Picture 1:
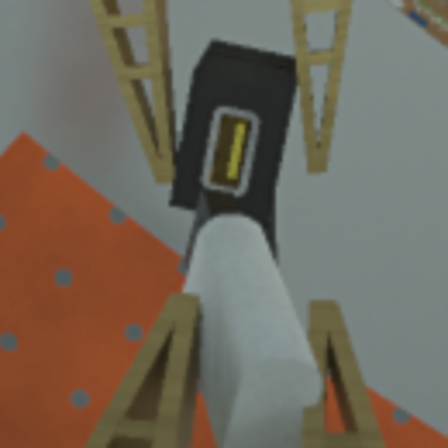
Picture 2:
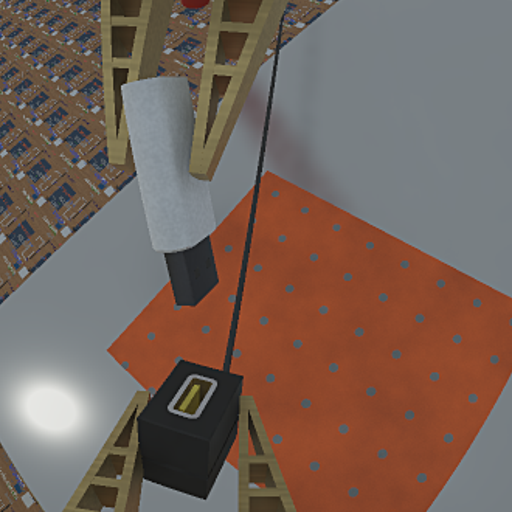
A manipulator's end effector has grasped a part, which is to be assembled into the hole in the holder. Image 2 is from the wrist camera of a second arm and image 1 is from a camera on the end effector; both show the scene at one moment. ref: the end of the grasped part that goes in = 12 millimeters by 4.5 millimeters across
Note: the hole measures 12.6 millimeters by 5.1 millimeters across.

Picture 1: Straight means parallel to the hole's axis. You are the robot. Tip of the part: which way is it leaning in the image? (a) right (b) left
b
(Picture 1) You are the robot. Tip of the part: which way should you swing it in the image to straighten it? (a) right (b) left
a
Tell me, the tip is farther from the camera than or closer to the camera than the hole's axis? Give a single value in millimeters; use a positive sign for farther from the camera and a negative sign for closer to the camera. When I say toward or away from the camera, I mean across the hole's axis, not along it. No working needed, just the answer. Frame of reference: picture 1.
1.5
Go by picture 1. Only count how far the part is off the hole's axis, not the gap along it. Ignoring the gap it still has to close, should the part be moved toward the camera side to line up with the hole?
Yes
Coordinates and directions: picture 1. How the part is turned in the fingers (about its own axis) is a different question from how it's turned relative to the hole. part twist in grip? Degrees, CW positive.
+14°
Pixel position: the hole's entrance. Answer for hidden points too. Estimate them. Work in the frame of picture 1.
(230, 151)
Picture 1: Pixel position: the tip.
(208, 226)
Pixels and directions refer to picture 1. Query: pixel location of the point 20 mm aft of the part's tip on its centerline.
(231, 302)
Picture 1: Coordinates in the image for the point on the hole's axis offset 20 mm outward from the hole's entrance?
(214, 197)
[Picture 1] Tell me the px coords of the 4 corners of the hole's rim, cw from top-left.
(221, 112), (252, 119), (239, 190), (208, 183)
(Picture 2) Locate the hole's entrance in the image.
(193, 395)
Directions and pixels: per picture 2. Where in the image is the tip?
(198, 294)
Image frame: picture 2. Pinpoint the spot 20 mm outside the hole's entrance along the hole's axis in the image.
(196, 325)
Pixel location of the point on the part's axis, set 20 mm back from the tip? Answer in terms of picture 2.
(178, 200)
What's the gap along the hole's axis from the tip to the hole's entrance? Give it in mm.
26.9 mm
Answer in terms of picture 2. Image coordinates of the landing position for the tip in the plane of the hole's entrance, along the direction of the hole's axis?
(194, 391)
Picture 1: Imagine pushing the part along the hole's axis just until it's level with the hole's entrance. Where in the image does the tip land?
(230, 161)
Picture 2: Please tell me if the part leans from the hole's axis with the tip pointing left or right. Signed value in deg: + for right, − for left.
15
